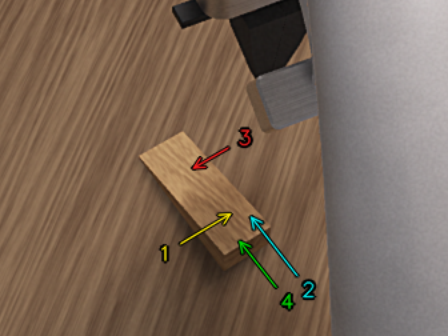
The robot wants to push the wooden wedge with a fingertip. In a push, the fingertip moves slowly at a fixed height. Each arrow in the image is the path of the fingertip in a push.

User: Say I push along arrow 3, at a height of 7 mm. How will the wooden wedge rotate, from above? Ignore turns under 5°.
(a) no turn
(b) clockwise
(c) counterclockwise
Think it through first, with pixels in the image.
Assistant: The push goes from [228, 147] to [193, 167].
In the image, it goes mostly left.
The center of mass is at [213, 208].
The push's line passes above the center of mass.
Pushing left, above the center of mass, turns it counterclockwise.
Answer: c
